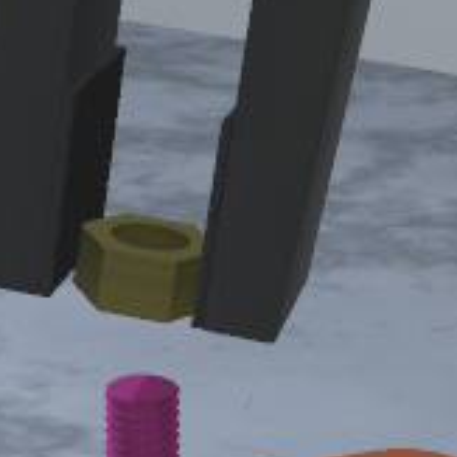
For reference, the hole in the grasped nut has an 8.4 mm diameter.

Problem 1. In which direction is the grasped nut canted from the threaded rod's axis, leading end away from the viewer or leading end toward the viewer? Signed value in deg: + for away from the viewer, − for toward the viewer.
1

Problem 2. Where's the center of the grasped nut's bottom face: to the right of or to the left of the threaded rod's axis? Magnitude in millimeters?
0 mm

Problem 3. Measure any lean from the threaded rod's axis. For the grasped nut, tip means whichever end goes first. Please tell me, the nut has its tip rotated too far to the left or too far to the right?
Too far to the left.

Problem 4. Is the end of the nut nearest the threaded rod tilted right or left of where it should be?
left
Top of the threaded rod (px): (142, 386)
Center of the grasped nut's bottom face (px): (141, 298)
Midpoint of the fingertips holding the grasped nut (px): (143, 280)
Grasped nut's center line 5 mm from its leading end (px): (148, 253)
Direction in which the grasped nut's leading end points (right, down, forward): [-0.16, 0.92, 0.35]
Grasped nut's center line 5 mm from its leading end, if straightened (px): (141, 252)
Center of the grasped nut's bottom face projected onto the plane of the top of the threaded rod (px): (142, 386)
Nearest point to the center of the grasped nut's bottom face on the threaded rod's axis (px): (141, 298)
